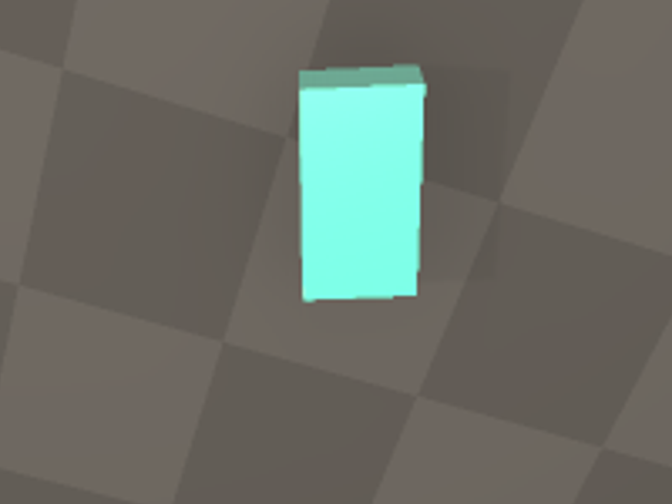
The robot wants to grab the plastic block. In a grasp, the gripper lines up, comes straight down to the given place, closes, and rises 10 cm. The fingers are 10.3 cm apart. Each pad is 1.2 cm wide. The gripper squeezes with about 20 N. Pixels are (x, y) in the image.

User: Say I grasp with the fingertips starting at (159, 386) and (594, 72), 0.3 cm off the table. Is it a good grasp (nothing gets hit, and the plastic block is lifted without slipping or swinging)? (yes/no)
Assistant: yes
